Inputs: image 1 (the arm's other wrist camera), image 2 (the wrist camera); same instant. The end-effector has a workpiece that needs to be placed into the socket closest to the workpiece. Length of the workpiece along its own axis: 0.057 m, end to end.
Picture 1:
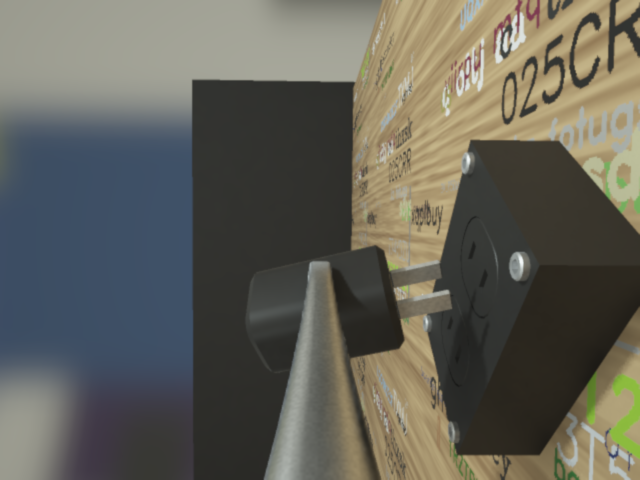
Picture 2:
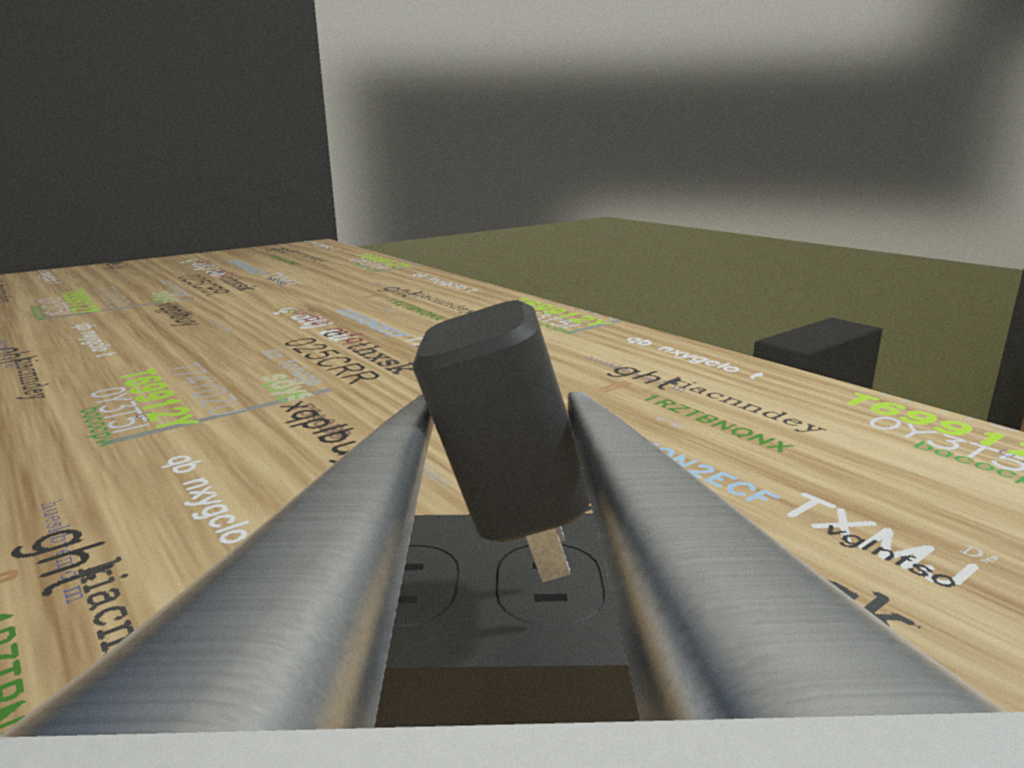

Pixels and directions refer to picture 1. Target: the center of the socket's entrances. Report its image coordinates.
(477, 266)
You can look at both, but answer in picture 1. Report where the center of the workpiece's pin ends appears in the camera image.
(446, 283)
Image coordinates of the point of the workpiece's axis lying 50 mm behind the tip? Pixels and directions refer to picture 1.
(282, 318)
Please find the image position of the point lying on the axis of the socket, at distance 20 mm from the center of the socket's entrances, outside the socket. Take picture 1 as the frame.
(411, 265)
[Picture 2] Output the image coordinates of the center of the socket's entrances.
(549, 580)
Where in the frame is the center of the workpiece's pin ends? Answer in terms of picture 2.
(554, 560)
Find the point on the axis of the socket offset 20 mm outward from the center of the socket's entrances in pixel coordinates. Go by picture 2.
(549, 508)
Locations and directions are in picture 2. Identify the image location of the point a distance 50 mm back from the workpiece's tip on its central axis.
(483, 359)
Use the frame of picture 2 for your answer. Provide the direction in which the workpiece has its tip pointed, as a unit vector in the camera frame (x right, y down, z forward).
[0.30, 0.89, 0.35]
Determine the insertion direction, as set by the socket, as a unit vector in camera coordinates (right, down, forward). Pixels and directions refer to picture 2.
[0.01, 0.94, 0.35]
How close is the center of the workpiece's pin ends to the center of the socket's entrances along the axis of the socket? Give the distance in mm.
11.4 mm
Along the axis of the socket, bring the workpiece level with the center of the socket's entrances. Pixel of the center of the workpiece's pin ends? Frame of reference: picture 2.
(553, 602)
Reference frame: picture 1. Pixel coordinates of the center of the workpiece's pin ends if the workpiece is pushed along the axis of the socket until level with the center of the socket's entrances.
(485, 283)
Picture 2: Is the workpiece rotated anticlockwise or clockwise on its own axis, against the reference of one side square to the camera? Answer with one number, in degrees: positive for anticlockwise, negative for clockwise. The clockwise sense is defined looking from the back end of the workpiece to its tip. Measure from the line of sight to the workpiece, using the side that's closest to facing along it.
-7
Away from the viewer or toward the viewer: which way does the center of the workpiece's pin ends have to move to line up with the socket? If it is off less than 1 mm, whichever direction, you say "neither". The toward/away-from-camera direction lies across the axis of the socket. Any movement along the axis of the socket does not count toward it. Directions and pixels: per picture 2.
Away
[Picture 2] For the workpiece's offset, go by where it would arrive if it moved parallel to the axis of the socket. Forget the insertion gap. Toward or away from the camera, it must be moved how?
Away from the camera
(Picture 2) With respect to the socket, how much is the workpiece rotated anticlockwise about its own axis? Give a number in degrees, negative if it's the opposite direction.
1
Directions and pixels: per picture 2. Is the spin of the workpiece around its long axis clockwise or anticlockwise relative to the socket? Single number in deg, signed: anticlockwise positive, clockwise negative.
1
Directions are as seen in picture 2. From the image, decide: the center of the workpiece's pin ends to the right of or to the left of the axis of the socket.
Right
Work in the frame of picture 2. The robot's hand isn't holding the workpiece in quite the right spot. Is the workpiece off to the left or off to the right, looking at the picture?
It's off to the right.
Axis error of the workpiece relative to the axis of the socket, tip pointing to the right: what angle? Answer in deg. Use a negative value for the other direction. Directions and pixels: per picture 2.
17
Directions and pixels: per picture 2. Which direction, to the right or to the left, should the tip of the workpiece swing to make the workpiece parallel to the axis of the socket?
Left
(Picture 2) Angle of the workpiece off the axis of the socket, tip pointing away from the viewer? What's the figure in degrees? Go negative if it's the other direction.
2
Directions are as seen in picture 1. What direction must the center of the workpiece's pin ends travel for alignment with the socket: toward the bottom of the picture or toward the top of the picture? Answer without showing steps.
Up
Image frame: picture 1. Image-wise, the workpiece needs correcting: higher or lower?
Higher
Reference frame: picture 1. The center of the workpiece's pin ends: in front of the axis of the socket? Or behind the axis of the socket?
In front
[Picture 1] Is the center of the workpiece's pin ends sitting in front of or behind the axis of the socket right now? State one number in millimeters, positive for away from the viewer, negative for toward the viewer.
-6.3
